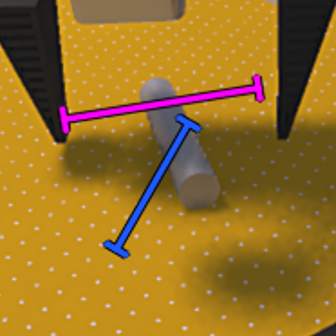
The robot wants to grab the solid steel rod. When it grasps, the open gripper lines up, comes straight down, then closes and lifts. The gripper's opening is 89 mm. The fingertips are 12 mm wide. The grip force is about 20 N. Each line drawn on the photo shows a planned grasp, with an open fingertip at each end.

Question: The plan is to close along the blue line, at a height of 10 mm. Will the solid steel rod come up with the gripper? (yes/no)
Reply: no
